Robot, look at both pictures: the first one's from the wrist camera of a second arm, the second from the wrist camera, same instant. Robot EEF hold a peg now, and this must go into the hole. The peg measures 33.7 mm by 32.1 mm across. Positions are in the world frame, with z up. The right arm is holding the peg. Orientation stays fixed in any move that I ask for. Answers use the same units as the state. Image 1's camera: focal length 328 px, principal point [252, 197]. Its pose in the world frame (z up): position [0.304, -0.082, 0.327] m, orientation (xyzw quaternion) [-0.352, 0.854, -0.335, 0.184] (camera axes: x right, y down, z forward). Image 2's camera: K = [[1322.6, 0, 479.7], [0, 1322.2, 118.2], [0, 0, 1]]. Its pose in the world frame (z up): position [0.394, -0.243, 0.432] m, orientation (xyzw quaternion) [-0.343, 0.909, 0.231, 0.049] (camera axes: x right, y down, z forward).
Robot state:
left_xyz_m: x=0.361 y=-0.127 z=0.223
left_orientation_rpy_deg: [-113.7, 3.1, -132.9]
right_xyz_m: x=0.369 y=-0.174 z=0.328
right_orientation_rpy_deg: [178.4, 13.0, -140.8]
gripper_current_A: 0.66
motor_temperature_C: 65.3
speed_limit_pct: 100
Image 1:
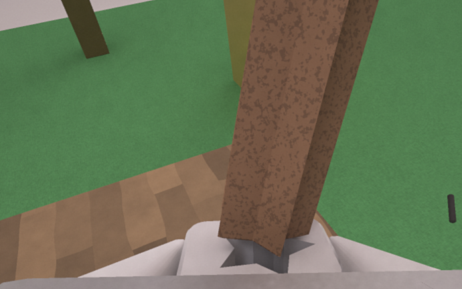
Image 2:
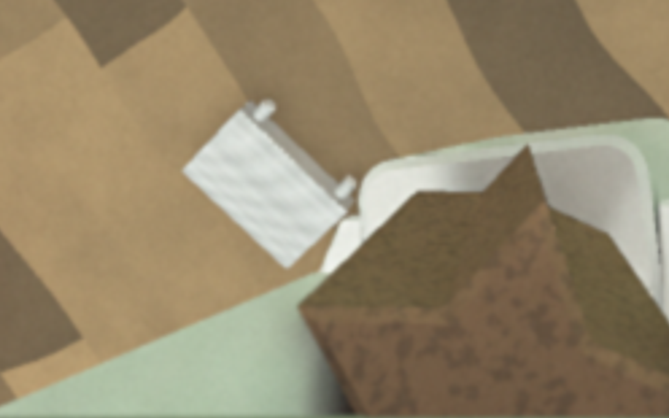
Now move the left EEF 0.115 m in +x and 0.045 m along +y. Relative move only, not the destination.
x=0.115 y=0.045 z=0.000
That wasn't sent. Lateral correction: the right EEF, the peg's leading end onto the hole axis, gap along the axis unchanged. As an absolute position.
x=0.364 y=-0.171 z=0.330
